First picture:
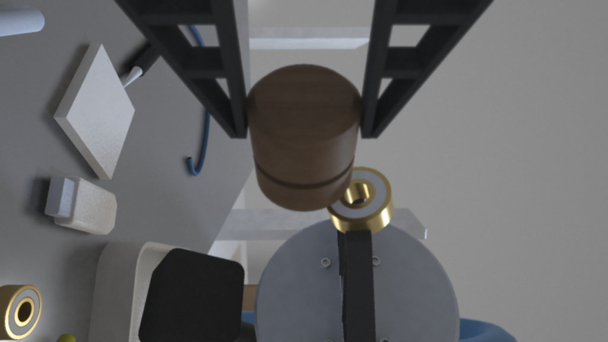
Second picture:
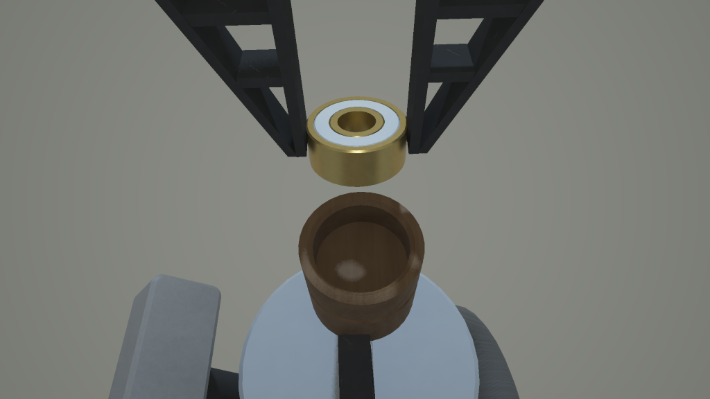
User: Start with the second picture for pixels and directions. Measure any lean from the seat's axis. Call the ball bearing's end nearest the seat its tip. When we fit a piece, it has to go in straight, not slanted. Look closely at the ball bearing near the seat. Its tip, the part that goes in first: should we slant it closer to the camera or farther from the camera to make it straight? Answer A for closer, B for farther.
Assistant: B
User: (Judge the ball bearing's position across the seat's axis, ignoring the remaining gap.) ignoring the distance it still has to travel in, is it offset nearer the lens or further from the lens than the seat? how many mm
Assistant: further from the lens, 13.6 mm
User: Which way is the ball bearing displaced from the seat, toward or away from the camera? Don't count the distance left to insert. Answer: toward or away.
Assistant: away
